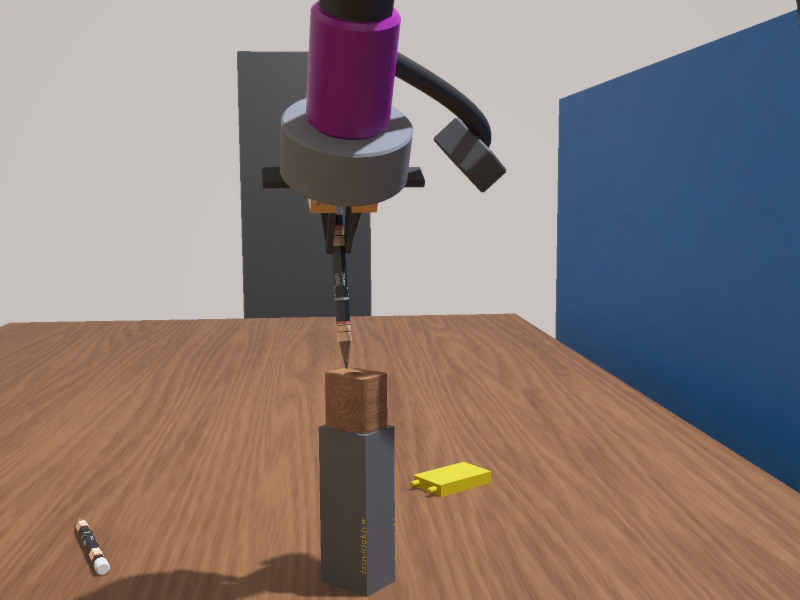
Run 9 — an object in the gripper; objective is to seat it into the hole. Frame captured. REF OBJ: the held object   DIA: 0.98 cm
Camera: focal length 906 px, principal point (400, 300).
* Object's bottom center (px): (346, 369)
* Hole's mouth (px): (353, 373)
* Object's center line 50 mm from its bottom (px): (341, 297)
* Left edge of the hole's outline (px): (343, 373)
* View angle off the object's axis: 86°
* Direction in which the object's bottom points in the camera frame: [0.07, 1.00, 0.00]
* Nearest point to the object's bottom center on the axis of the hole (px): (352, 368)
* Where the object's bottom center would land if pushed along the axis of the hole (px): (346, 374)
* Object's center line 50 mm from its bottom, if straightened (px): (345, 297)
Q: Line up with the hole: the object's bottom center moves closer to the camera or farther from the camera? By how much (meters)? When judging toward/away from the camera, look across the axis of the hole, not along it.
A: Can't tell exactly from this view: probably between 0.0030 m closer and 0.0110 m farther. I'd look again from closer, or from another side.
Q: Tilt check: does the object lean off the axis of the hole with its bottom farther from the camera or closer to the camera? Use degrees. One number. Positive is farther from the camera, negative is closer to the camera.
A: -7
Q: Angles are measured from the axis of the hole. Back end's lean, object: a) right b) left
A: b
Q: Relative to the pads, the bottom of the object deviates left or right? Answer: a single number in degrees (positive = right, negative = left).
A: 2
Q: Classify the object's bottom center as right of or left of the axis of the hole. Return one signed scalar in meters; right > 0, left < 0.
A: -0.0043
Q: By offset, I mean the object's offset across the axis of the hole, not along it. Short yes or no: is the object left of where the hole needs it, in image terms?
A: Yes
